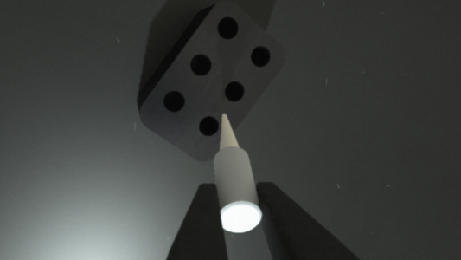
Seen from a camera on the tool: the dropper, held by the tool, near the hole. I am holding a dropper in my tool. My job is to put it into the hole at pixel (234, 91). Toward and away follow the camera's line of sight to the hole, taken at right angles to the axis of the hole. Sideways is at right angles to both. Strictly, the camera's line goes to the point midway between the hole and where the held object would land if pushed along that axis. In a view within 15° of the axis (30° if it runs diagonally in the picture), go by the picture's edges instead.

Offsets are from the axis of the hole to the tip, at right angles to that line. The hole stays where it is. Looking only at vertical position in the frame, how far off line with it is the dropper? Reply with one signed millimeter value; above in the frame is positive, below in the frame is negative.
-16 mm
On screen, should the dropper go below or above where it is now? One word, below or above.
above
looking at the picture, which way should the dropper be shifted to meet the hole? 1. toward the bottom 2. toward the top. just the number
2
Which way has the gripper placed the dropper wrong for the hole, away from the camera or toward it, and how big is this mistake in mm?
Toward the camera, 1 mm.
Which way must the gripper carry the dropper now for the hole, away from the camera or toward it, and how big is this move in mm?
Away from the camera, 1 mm.
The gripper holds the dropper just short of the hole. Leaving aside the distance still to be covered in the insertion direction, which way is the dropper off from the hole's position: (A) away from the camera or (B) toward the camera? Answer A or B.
B
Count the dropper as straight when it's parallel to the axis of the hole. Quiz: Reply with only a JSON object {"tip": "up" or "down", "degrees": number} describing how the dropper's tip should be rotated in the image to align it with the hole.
{"tip": "down", "degrees": 21.1}
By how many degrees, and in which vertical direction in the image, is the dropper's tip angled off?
21.1° up
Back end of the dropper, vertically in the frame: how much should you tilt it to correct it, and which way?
21.1°, up
